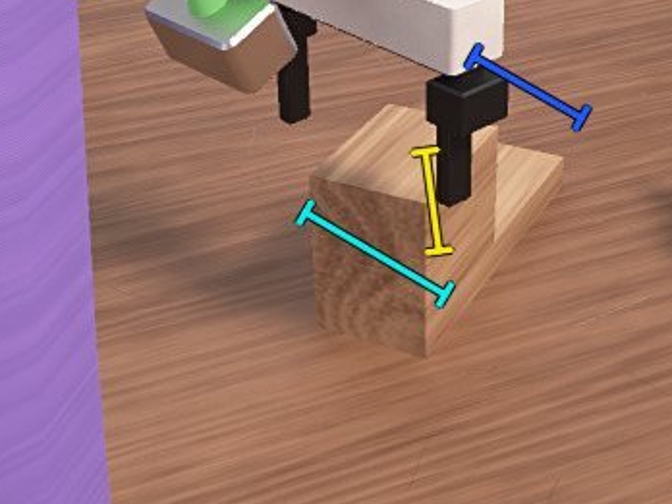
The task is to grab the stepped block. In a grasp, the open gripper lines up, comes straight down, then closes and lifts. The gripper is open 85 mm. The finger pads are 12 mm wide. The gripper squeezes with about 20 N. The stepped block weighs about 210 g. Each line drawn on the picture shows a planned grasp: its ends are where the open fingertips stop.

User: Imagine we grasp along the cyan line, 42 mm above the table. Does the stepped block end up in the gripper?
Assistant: No.
